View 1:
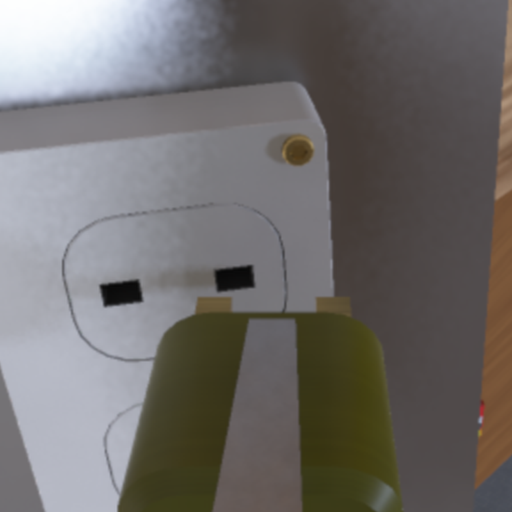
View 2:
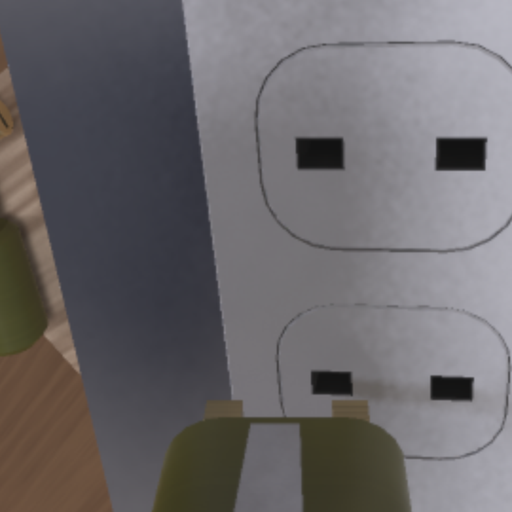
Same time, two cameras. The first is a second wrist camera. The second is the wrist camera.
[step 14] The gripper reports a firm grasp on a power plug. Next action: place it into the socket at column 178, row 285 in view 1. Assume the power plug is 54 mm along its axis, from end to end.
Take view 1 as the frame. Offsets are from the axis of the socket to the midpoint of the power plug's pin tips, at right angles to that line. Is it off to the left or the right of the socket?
right
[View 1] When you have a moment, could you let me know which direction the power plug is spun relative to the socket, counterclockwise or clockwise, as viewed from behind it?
Clockwise
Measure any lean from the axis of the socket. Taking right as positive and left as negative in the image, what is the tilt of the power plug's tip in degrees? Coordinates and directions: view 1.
9°
